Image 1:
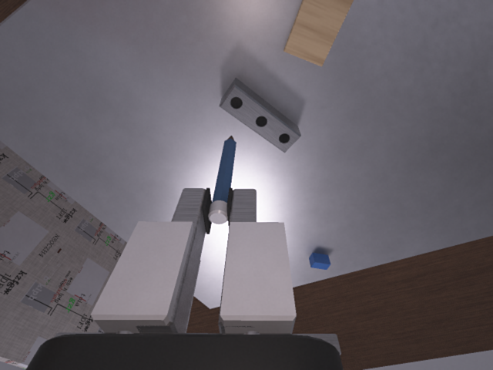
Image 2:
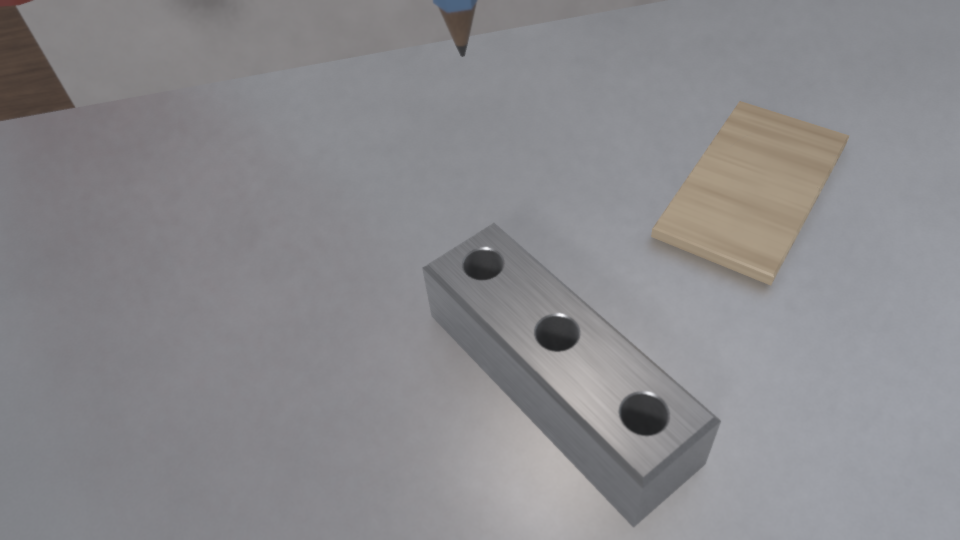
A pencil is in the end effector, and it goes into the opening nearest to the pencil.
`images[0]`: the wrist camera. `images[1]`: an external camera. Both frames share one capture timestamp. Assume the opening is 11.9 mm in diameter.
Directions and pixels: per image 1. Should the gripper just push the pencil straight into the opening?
Yes. It's lined up and straight, so slide it straight in.
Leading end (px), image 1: x=231, y=136
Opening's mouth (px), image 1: x=236, y=103
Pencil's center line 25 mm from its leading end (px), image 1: x=228, y=152
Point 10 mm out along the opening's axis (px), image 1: x=235, y=106
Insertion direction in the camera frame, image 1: [-0.01, -0.61, 0.79]
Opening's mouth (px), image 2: x=483, y=263
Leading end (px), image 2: x=462, y=55
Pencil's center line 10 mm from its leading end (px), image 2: x=458, y=15
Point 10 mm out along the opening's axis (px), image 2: x=481, y=241
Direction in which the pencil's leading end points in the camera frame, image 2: [0.07, 0.64, 0.77]
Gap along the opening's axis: 73.0 mm
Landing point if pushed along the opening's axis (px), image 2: x=482, y=264
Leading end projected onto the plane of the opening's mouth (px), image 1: x=236, y=103
